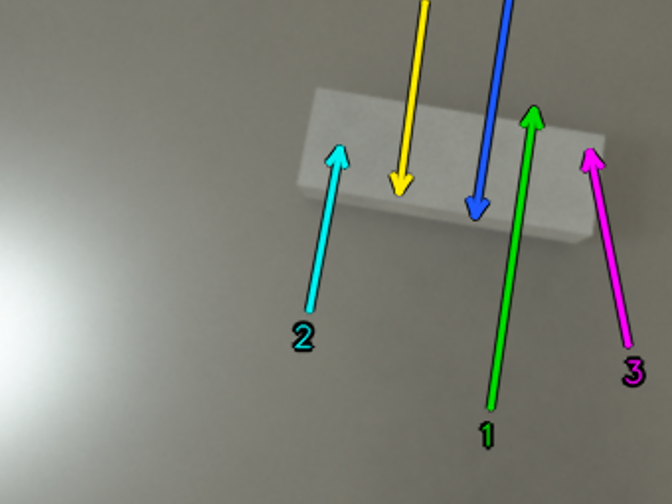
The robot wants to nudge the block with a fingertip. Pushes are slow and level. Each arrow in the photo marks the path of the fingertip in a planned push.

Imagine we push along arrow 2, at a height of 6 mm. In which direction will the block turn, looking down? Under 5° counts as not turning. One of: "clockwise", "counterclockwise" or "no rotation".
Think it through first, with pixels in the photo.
The push goes from (309, 310) to (340, 148).
In the photo, it goes mostly up.
The center of mass is at (449, 167).
The push's line passes left of the center of mass.
Pushing up, left of the center of mass, turns it clockwise.
Answer: clockwise
